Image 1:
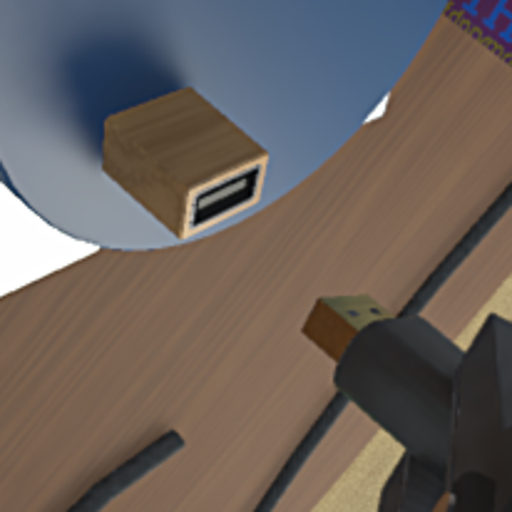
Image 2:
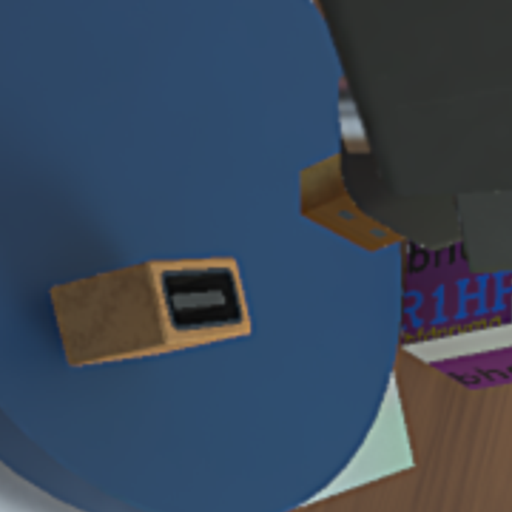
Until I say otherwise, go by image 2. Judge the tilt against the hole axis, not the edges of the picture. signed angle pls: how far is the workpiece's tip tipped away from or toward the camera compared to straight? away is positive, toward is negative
+3°
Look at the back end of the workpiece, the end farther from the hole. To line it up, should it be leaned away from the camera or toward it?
Away
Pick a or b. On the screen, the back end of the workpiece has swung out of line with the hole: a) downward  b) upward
b
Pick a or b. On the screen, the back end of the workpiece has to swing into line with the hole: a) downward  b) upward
a
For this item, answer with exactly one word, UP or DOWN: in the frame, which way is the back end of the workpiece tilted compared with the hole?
UP
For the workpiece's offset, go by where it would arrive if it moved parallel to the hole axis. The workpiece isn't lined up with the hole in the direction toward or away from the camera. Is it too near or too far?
Too near
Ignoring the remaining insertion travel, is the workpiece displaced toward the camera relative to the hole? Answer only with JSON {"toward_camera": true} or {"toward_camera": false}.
{"toward_camera": true}
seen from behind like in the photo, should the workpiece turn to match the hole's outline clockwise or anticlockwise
anticlockwise
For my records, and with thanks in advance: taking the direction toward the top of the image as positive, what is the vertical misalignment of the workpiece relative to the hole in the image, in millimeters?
+6.0 mm
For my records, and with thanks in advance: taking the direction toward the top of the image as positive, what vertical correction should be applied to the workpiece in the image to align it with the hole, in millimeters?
-6.0 mm
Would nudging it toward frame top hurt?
Yes
